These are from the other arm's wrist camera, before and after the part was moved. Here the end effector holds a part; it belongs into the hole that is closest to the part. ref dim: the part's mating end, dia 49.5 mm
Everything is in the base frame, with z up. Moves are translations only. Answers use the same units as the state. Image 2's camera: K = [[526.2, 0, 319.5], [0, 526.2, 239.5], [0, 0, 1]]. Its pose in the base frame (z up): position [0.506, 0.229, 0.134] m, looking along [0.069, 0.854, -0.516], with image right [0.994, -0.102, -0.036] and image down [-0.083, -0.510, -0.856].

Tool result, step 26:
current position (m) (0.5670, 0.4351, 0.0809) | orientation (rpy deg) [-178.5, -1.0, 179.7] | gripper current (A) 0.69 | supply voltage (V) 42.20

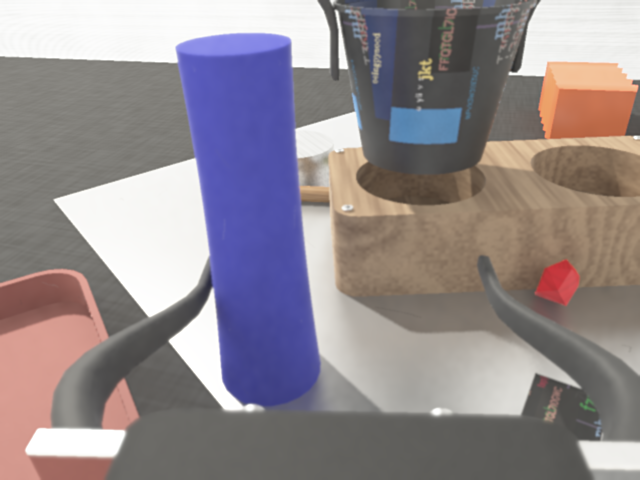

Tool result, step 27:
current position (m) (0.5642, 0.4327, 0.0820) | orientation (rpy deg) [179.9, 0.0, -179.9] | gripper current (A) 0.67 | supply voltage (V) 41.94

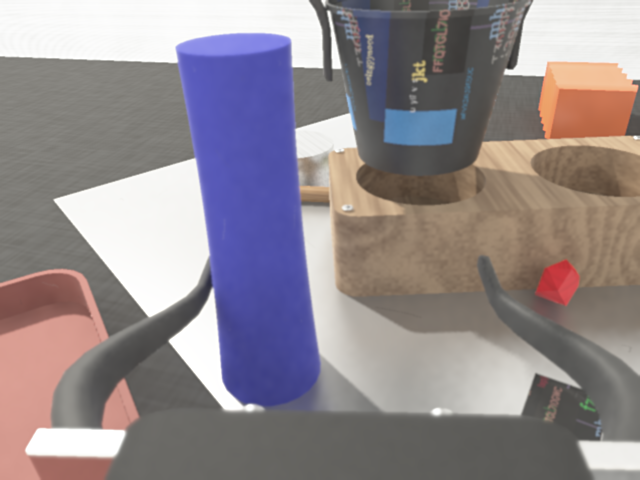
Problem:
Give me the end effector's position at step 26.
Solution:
(0.5670, 0.4351, 0.0809)
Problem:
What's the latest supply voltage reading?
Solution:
41.94 V
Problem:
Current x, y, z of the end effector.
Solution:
(0.5642, 0.4327, 0.0820)
